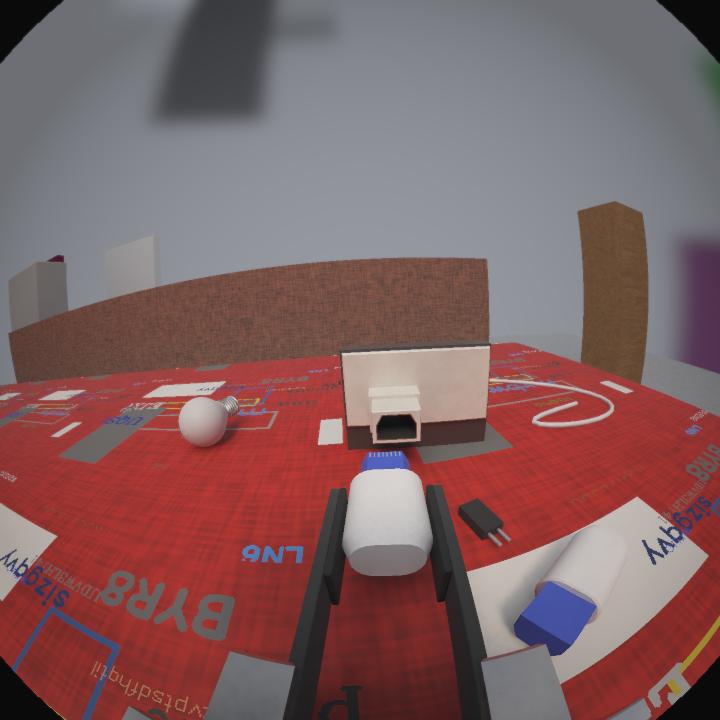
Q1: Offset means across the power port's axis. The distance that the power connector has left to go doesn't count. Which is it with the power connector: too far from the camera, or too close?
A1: Too far from the camera, 2.6 mm.
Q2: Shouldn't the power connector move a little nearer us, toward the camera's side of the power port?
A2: Yes
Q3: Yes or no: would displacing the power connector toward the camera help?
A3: Yes
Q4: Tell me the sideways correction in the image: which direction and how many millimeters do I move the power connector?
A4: Right, 6.6 mm
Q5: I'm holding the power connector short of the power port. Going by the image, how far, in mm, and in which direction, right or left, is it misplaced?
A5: 6.6 mm, left
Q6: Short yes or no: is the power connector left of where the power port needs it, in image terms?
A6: Yes
